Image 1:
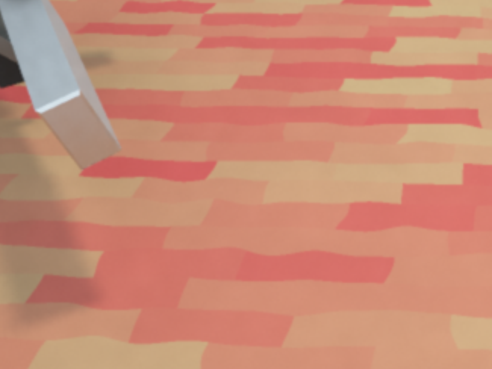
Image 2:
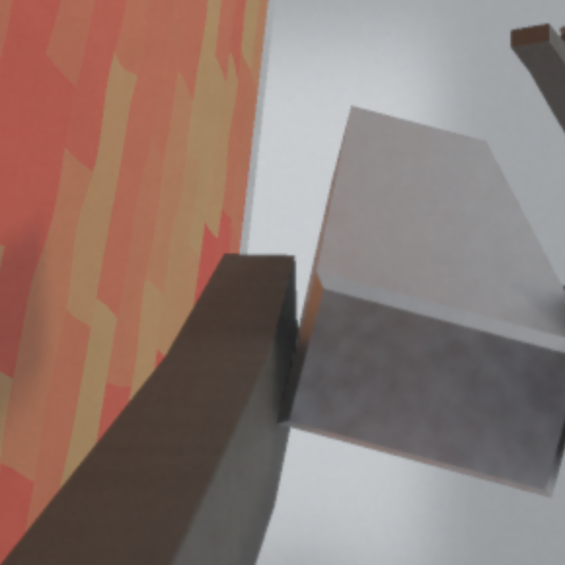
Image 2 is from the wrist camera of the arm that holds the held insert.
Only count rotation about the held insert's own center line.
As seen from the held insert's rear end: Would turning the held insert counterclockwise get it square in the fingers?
yes

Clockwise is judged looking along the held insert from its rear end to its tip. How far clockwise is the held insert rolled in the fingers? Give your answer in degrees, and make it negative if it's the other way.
14.7

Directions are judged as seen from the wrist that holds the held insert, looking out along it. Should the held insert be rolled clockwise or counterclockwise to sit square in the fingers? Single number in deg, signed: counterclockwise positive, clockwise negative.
14.7
